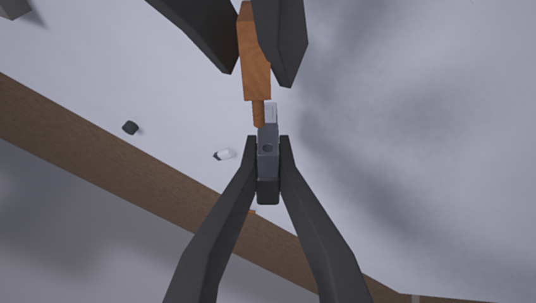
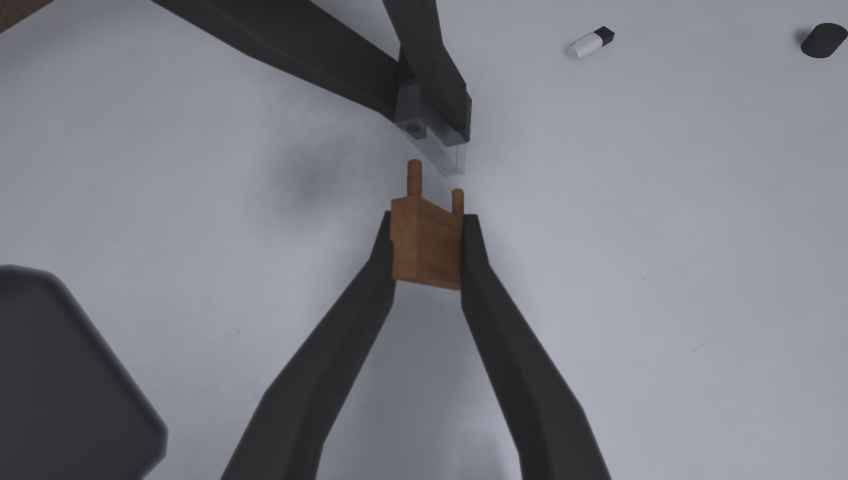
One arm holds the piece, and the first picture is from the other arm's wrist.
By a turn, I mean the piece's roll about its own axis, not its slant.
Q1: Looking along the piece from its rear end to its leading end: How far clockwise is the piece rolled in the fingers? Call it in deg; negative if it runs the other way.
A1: -31

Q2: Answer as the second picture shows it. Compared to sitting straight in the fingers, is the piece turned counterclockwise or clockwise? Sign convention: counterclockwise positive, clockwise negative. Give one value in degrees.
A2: 31

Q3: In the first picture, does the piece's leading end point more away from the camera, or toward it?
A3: Away

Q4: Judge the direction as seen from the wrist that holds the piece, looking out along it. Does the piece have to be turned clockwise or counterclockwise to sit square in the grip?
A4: Clockwise

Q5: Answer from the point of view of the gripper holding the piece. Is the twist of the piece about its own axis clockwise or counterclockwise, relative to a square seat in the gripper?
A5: Counterclockwise
